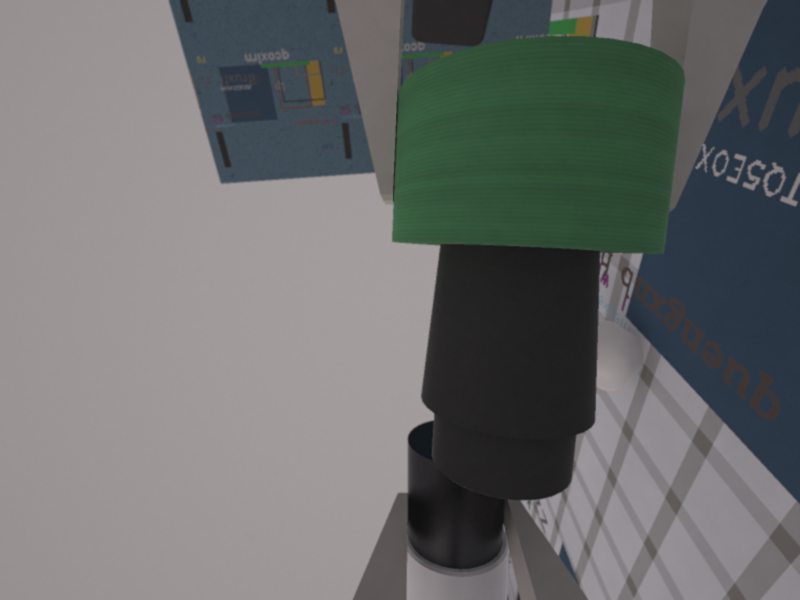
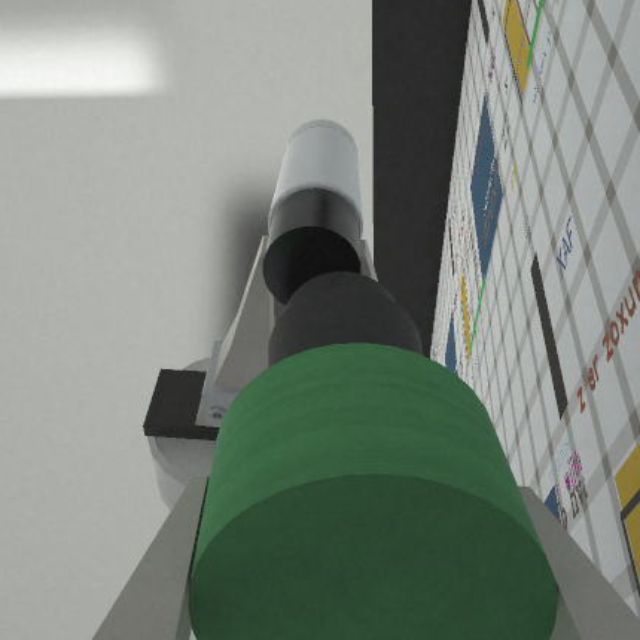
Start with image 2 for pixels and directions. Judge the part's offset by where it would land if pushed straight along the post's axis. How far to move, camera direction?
13 mm toward the camera.
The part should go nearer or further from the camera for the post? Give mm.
Nearer, 13 mm.
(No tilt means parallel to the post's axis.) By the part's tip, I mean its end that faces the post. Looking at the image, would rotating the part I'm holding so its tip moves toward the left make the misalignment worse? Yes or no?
Yes
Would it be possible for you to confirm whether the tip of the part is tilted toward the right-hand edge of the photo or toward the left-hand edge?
It is tilted toward the left-hand edge.
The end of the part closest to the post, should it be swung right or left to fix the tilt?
It should be swung right.
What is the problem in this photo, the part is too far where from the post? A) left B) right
B
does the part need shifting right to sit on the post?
no
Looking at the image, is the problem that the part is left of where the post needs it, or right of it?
It's right of it.
